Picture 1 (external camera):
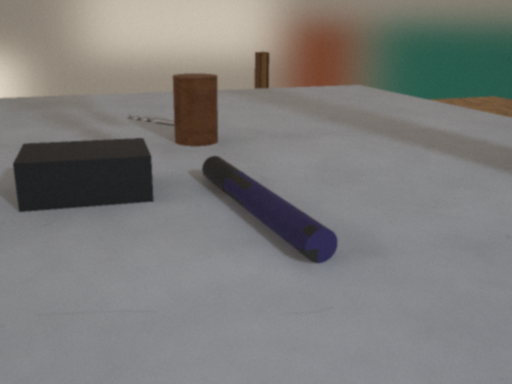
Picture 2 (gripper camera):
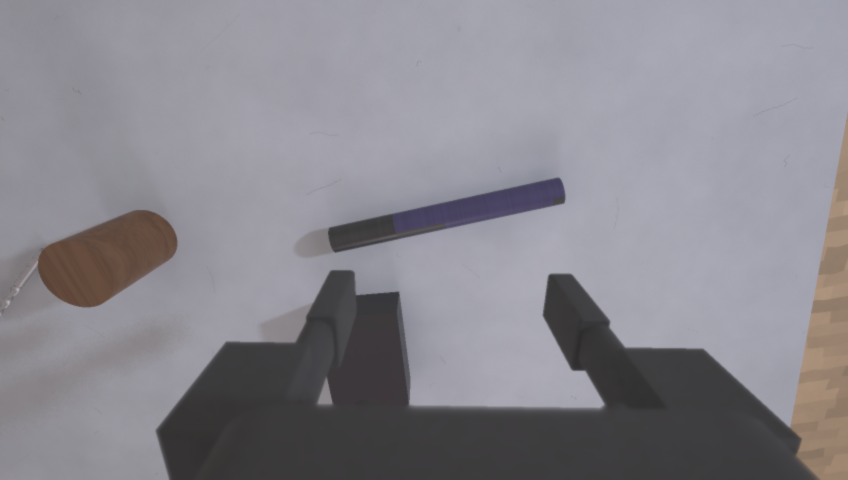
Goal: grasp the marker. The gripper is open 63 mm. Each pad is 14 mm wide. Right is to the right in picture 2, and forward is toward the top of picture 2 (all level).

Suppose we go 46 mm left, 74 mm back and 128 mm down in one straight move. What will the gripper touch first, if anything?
The block
